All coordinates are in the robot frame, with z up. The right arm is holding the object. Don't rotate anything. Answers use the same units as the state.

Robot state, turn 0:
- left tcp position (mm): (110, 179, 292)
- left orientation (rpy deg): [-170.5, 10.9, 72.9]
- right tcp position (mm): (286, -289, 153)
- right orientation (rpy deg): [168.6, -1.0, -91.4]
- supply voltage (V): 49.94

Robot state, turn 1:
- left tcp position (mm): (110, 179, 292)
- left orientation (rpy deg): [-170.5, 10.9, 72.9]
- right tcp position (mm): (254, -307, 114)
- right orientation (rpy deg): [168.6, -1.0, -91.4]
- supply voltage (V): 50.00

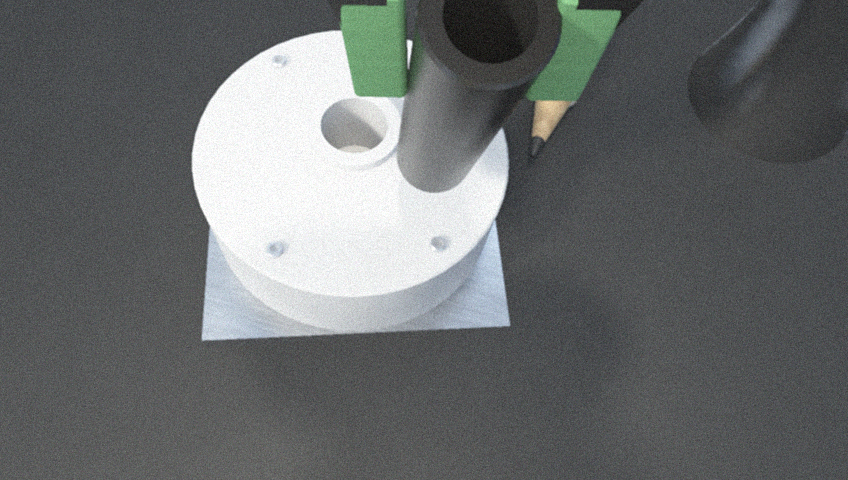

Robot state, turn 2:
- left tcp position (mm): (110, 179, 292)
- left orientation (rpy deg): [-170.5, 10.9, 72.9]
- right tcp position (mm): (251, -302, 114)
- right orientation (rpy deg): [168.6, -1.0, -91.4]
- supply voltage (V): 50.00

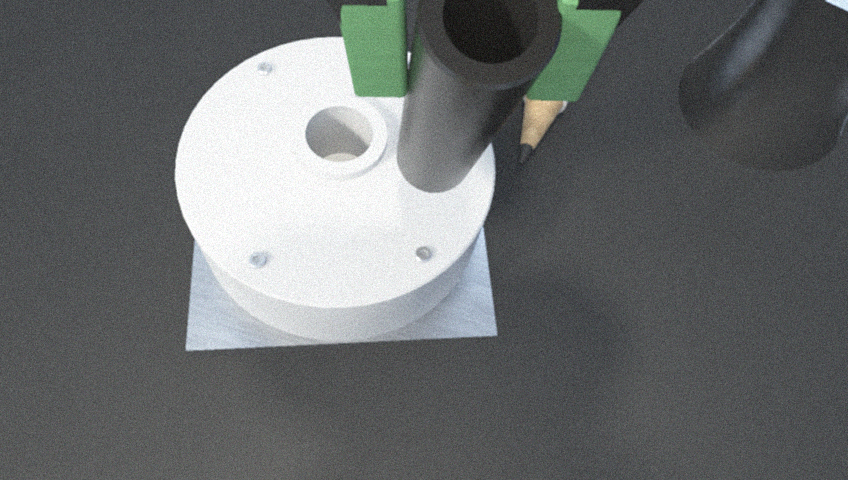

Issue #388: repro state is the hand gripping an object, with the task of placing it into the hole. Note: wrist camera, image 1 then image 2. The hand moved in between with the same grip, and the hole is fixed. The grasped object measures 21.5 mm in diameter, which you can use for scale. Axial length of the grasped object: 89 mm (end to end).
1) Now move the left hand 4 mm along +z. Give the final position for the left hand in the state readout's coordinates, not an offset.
(110, 179, 296)

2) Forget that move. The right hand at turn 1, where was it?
(254, -307, 114)
